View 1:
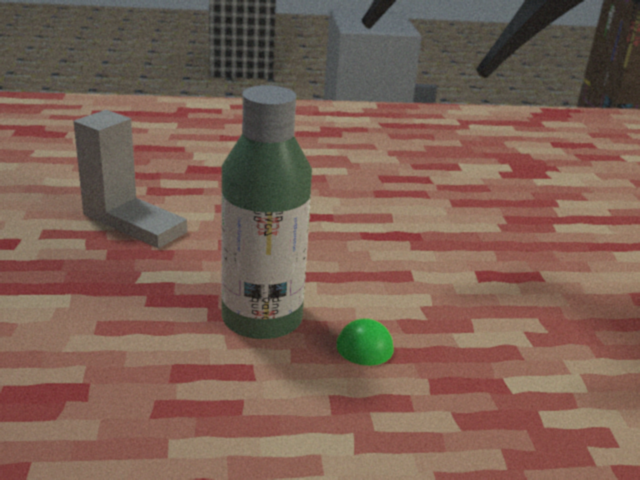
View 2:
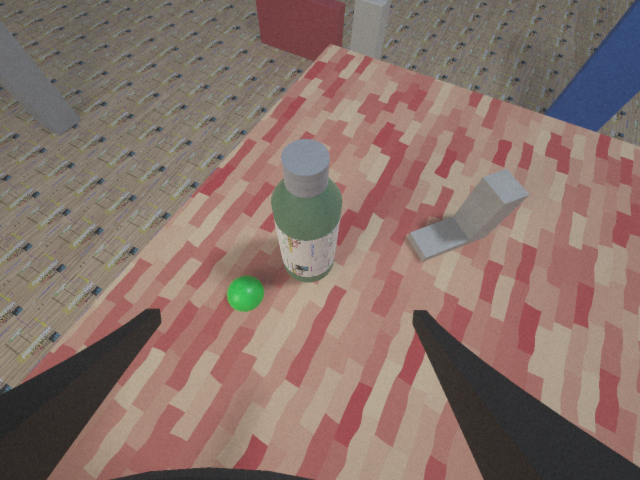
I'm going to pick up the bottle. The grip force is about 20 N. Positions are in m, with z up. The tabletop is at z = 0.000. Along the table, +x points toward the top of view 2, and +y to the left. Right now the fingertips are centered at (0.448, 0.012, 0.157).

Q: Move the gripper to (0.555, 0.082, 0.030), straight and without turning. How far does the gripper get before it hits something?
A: About 0.117 m

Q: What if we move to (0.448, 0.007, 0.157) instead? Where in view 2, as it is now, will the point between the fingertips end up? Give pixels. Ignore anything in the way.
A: (299, 315)

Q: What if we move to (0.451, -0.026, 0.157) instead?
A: (384, 306)

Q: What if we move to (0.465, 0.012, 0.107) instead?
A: (295, 306)

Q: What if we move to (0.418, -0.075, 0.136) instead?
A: (502, 402)

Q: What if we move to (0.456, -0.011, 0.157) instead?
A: (345, 295)

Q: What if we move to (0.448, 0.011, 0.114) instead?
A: (294, 336)

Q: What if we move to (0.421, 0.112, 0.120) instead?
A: (66, 394)

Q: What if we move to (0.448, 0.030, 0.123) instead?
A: (255, 332)
